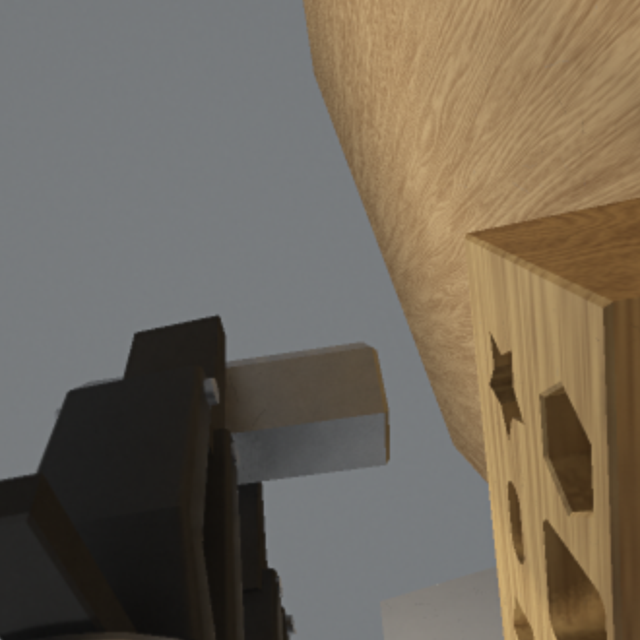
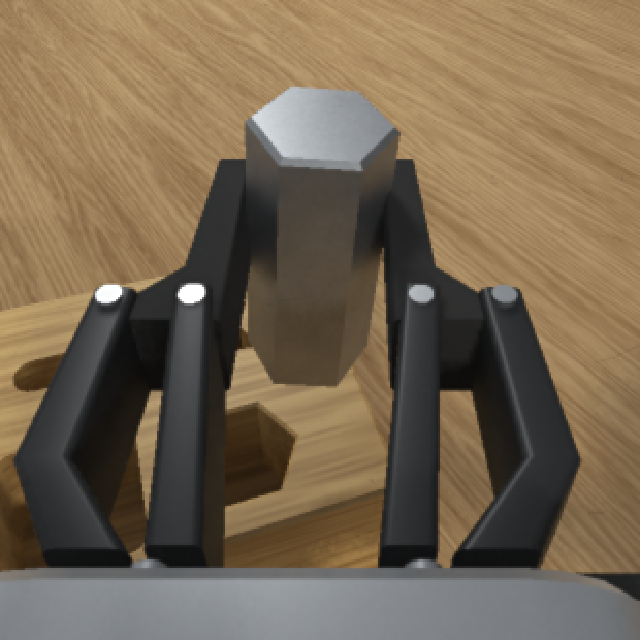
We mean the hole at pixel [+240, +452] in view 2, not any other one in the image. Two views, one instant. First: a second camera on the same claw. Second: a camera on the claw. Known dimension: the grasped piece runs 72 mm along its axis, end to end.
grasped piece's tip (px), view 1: (378, 400)
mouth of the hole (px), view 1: (564, 451)
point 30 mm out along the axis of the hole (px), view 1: (439, 471)
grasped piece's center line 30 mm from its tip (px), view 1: (254, 417)
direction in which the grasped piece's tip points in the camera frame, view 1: [0.99, -0.14, -0.08]
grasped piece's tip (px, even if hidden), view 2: (307, 344)
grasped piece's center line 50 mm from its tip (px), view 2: (317, 204)
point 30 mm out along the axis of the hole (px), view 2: (231, 391)
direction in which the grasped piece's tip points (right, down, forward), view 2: [-0.08, 0.75, 0.65]
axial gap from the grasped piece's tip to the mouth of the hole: 42 mm
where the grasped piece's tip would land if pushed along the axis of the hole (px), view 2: (310, 433)
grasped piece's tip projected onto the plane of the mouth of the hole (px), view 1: (561, 368)
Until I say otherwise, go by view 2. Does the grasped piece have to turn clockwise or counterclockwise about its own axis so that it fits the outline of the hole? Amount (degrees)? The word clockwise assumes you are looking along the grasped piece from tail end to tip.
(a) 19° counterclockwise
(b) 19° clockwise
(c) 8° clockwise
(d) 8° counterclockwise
a
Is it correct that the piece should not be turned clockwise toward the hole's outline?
Yes
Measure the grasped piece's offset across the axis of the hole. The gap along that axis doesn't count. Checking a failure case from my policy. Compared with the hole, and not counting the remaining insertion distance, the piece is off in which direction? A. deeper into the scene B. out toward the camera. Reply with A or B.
A
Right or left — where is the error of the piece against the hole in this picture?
Right
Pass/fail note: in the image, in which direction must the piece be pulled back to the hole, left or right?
Left
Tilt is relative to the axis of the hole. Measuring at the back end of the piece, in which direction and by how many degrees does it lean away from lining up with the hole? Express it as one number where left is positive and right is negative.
-4°
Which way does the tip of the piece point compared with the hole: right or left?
Left
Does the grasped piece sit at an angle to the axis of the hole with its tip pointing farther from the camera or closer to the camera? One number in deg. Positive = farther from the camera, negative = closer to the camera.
2
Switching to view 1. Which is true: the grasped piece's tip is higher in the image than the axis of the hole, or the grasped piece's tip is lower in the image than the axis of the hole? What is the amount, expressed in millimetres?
higher, 20 mm
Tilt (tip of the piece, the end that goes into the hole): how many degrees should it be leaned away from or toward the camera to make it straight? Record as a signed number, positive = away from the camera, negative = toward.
-4°
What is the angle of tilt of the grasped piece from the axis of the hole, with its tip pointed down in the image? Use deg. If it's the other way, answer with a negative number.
2
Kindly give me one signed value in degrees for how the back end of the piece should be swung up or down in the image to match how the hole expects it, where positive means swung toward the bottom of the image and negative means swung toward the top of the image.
+2°
